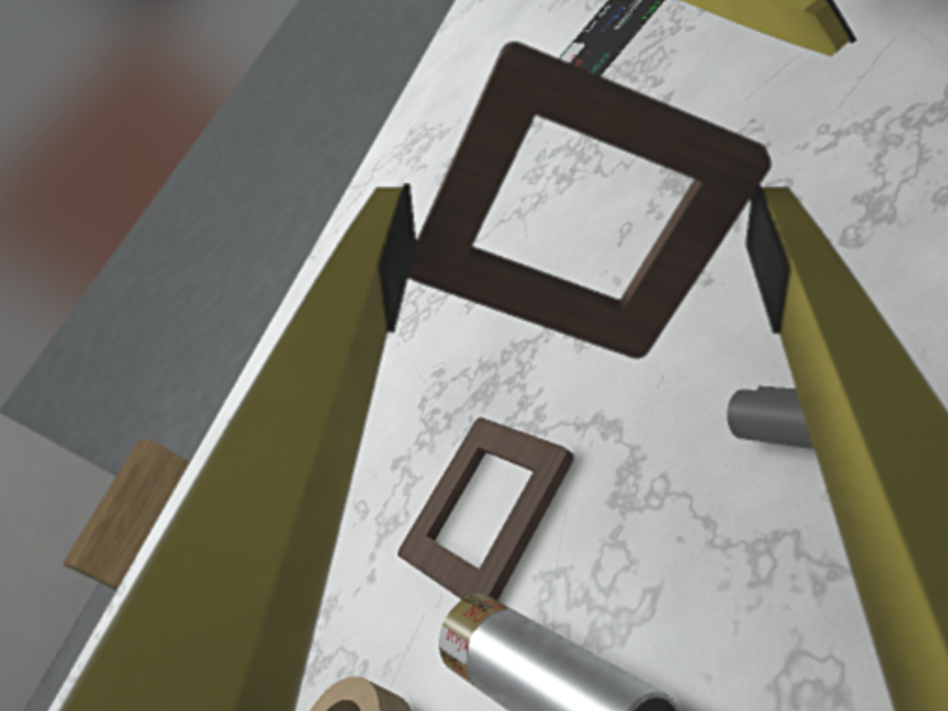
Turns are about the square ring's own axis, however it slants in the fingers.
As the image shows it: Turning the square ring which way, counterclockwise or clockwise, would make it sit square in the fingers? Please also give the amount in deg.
Counterclockwise, 24.5°

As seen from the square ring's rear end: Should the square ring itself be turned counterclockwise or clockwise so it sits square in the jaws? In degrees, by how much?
Counterclockwise, 24.5°

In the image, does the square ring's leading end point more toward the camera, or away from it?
Away

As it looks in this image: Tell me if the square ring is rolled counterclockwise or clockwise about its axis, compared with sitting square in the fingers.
Clockwise

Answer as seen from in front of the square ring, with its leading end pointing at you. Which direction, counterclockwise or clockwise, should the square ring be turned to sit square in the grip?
Clockwise
